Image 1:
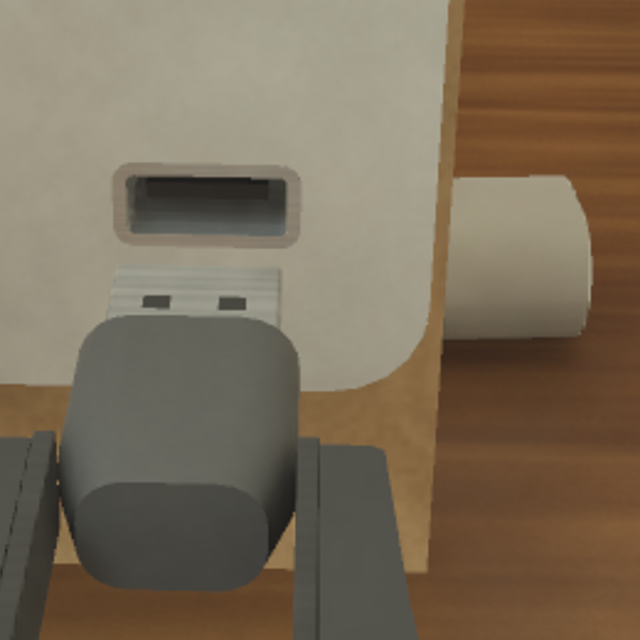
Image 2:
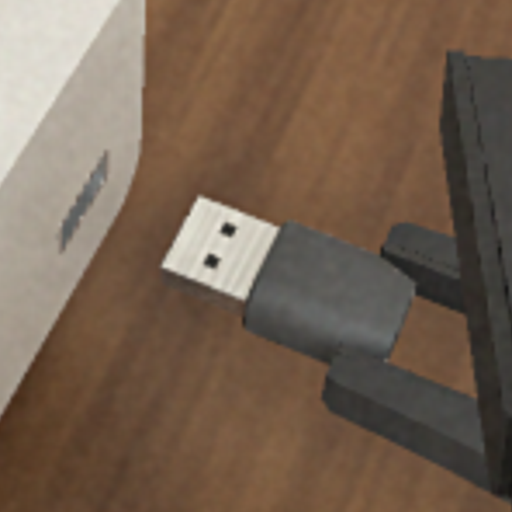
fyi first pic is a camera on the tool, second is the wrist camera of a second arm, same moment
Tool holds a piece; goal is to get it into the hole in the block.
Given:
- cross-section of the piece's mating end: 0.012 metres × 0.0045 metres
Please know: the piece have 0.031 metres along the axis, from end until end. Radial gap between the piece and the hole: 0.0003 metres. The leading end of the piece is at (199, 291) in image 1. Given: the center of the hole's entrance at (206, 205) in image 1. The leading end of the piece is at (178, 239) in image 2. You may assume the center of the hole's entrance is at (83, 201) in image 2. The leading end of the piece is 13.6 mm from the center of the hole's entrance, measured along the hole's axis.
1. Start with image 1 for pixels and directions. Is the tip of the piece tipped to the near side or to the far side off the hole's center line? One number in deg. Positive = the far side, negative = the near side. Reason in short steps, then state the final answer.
If it were straight, the piece would be seen about 29° from end-on
It's seen about 29° from end-on
Its rear end leans 29 - 29 = 0°
Answer: 0
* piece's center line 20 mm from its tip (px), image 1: (182, 441)
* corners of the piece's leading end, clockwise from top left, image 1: (115, 262), (282, 265), (281, 320), (117, 316)
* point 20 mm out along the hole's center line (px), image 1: (192, 334)
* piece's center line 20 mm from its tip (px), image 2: (322, 296)
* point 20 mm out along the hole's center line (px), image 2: (223, 257)
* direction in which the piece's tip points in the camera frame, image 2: [-0.92, -0.34, 0.21]
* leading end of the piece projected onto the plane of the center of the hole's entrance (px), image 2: (84, 201)
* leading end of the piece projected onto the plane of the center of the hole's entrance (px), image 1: (208, 207)
